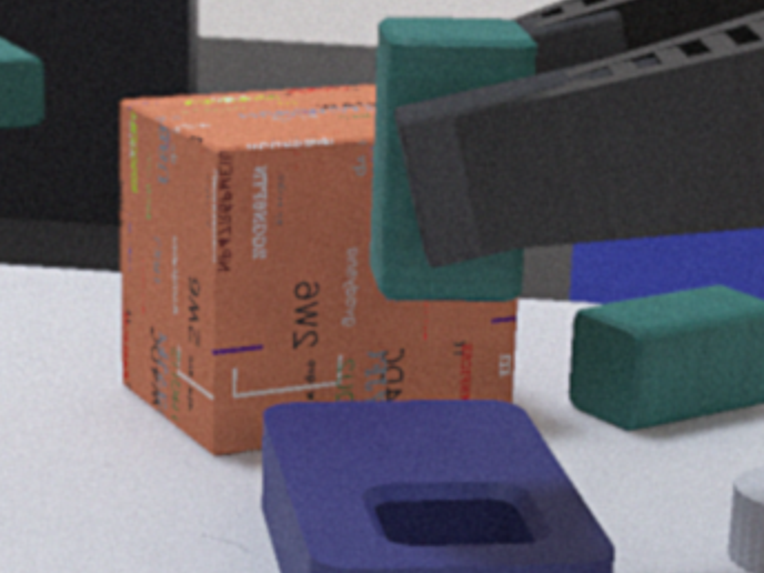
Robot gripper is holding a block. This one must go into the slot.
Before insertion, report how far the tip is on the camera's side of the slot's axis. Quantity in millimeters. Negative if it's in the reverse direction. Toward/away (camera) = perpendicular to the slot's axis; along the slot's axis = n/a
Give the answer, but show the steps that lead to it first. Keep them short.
Tip at (444, 283), slot at (454, 512)
Gap along the axis ≈ 32.6 mm
Pushed straight in, it lands at (434, 511)
Its miss has a component of 0.2 px away from the camera
Scale that way ≈ 2.58 px/mm
Offset = 0.2 / 2.58 = 0.1 mm
Final answer: -0.1
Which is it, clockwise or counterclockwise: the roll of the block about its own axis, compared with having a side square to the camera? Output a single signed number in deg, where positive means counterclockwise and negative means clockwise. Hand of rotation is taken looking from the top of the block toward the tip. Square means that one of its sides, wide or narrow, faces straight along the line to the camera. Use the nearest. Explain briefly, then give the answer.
Across its tip, its midline runs from (379, 283) to (508, 284)
Square to the camera, that would run from (379, 280) to (509, 286)
So it's rolled about 8° counterclockwise
Final answer: 8
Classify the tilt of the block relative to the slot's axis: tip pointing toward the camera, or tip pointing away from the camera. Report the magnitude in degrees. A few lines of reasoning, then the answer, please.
Tip at (444, 283)
30 mm back along its center line: (454, 59)
If it were straight, that would be at (454, 59)
The difference has a component of 0.0 px toward the camera
At about 1.34 px/mm, that's 0.0 / 1.34 = 0.0 mm
Its top leans asin(0.0 / 30) = 0° that way
Final answer: 0°
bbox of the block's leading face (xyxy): [373, 266, 518, 301]
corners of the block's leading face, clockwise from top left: (373, 266), (499, 267), (518, 301), (386, 300)
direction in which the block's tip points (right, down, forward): [-0.03, 0.94, 0.33]
